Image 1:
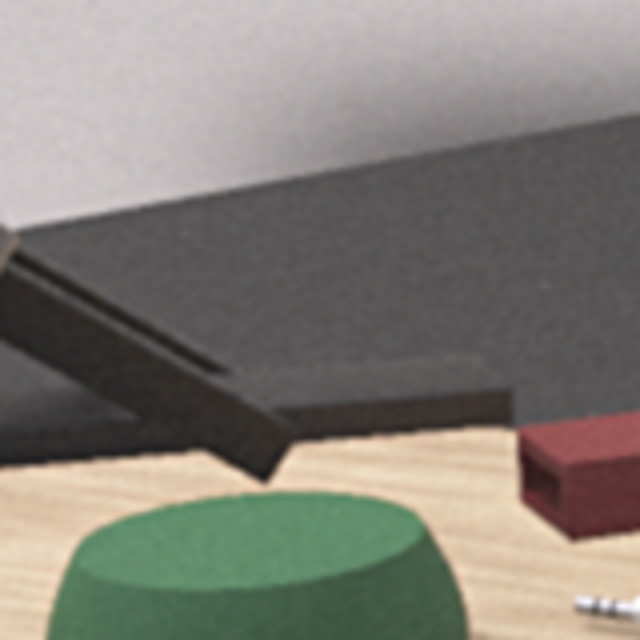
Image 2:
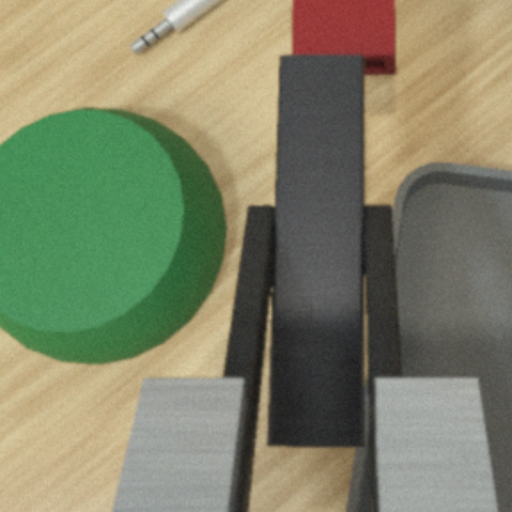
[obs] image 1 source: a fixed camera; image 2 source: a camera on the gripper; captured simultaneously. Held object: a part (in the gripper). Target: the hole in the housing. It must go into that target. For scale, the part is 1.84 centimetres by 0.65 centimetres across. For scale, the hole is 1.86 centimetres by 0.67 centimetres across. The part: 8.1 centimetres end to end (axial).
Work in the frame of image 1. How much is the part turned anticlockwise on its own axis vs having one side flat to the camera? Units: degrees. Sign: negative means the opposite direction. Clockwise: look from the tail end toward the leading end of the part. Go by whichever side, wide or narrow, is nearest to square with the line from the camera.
-17

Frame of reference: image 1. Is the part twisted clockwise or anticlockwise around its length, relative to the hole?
Clockwise

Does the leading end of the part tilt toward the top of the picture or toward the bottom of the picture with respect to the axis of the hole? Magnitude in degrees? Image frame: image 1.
2° down

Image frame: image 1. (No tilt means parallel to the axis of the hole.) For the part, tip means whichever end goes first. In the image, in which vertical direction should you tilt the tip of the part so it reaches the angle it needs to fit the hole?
Up
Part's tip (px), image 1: [494, 390]
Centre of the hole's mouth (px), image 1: [541, 485]
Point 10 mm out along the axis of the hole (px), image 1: [476, 494]
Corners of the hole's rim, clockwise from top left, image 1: [520, 449], [560, 477], [562, 522], [522, 492]
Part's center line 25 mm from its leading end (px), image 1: [328, 403]
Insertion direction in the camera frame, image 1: [0.94, -0.12, 0.33]
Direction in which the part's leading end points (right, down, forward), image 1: [0.94, -0.08, 0.33]
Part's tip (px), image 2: [322, 61]
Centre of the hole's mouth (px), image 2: [345, 66]
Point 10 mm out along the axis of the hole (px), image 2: [345, 106]
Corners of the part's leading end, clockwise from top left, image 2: [278, 54], [364, 54], [364, 68], [281, 68]
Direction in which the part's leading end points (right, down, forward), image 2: [0.01, -0.96, 0.29]
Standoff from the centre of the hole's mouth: 5.1 mm
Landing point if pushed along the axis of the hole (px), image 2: [322, 40]
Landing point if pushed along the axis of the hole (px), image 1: [527, 385]
